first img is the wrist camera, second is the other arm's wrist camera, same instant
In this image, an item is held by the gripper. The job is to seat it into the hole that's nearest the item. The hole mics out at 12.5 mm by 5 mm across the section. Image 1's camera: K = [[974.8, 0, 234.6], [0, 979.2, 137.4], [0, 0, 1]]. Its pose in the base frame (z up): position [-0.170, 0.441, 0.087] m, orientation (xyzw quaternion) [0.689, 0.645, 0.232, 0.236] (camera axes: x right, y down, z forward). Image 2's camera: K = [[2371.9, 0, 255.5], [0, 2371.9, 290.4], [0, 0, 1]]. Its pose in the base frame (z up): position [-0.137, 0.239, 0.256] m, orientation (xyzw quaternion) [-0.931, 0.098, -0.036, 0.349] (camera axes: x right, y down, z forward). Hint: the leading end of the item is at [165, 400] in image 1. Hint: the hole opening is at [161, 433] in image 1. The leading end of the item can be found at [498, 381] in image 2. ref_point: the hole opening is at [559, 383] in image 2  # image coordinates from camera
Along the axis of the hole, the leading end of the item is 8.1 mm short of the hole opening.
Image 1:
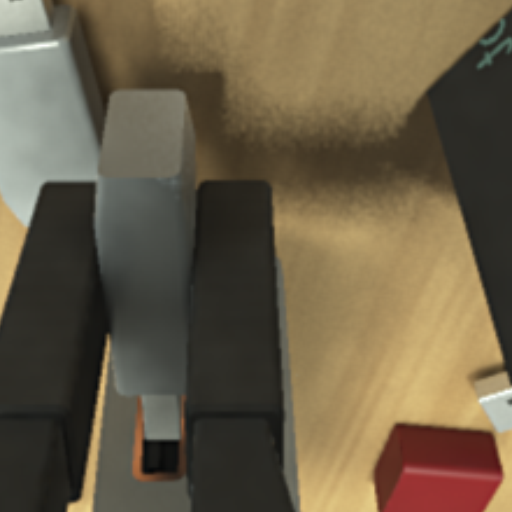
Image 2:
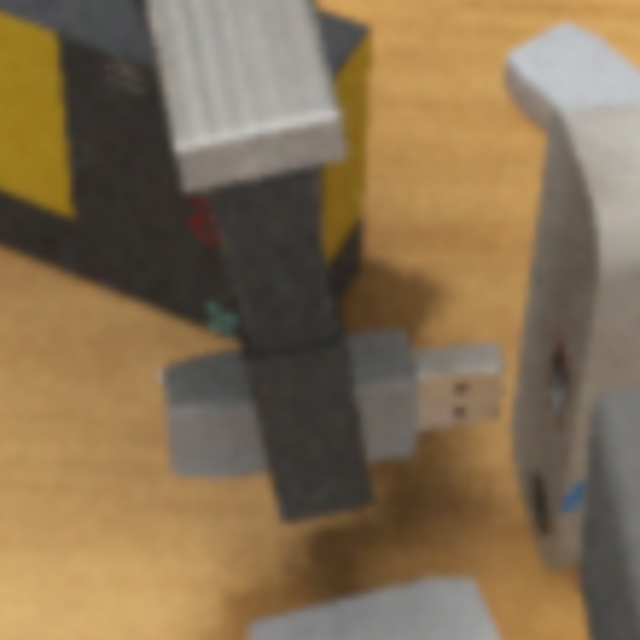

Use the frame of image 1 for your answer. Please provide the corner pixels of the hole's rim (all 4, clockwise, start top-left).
[145, 395], [180, 394], [178, 473], [140, 474]
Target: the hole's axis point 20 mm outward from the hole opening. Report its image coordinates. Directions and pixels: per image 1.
[152, 336]
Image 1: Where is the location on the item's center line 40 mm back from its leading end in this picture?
[146, 167]
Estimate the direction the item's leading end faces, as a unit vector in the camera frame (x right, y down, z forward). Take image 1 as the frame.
[0.01, 0.78, 0.63]
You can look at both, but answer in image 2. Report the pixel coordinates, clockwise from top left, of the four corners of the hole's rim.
[559, 339], [568, 368], [559, 426], [550, 398]
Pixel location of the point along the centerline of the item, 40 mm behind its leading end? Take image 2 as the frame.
[202, 417]
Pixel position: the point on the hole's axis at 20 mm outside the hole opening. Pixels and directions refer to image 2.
[412, 401]
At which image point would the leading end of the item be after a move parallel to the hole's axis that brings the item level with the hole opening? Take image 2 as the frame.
[557, 373]
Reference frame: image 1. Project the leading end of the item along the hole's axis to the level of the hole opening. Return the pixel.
[169, 437]
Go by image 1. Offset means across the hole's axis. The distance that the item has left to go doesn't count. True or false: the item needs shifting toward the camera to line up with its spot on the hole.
False
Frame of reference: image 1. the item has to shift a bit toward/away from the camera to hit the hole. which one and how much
away, 0.8 mm
